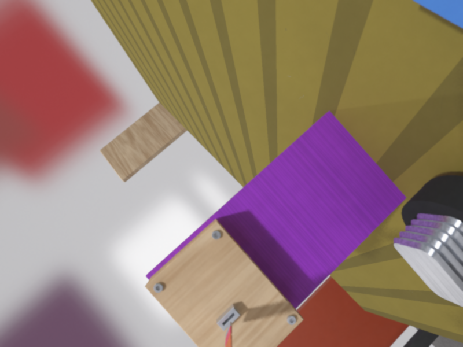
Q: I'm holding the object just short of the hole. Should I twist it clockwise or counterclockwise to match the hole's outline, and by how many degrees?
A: Clockwise, 27.6 degrees.
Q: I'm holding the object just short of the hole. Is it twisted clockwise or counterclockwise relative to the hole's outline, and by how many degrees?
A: Counterclockwise, 27.6 degrees.
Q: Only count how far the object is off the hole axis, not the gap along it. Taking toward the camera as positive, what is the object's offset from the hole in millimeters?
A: -2.4 mm
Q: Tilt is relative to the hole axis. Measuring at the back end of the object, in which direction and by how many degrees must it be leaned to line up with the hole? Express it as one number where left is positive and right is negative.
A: -5.3°
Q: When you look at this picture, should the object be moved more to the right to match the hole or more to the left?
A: right
